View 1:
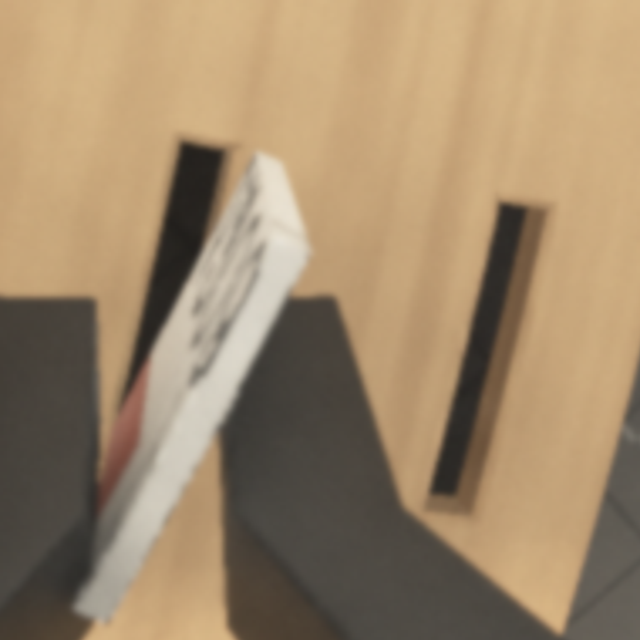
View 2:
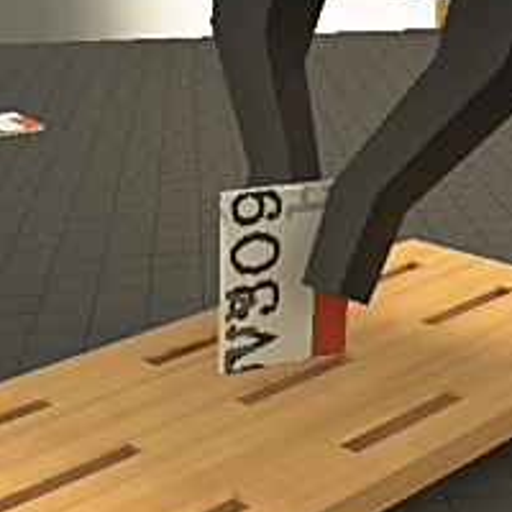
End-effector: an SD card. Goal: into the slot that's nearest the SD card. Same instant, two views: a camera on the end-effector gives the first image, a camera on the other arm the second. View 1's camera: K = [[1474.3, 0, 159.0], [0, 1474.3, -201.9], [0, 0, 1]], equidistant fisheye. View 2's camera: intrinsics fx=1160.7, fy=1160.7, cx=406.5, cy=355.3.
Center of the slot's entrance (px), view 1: (170,311)
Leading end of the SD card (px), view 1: (195,299)
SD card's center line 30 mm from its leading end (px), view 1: (189,429)
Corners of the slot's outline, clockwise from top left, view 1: (180,140), (234,151), (160,473), (107,463)
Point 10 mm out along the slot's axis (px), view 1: (180,343)
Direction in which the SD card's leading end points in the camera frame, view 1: [0.03, 0.10, 0.99]
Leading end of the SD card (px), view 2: (283,361)
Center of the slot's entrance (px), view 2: (297,376)
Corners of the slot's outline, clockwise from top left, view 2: (232,396), (341,351), (357,357), (248,403)
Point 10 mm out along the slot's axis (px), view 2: (294,324)
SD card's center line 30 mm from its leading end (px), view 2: (289,197)
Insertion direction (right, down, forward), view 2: [0.01, 0.92, 0.40]
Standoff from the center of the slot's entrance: 3.2 mm
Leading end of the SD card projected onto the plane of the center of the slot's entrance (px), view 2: (284,377)
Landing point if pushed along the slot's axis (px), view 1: (191,290)
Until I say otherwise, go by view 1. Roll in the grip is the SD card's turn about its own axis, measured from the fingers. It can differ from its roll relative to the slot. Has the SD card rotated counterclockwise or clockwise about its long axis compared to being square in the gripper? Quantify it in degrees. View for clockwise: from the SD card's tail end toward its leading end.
Clockwise, 26°
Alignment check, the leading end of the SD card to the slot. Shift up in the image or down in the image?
Down
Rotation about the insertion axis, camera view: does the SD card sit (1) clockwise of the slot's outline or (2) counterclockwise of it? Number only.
1
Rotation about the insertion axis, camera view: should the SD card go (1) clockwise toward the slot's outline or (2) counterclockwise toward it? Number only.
2
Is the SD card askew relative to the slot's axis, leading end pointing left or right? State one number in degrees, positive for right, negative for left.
+5
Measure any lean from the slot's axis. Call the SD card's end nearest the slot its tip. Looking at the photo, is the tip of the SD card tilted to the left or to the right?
To the right.
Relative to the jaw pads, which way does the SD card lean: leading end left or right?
Right
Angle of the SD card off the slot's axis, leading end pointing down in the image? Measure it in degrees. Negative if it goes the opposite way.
-1
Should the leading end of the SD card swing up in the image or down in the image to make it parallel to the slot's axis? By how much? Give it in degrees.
Down, 1°
